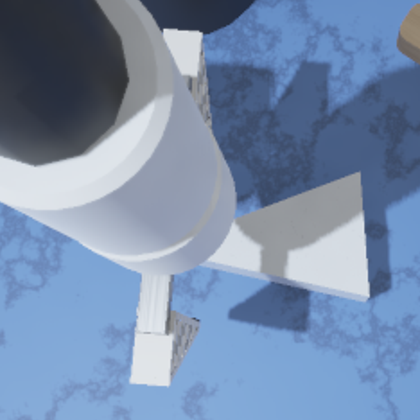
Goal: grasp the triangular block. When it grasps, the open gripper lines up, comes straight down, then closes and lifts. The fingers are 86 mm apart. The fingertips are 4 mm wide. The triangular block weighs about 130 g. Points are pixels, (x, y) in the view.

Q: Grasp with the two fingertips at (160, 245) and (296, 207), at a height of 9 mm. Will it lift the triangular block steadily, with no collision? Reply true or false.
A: false
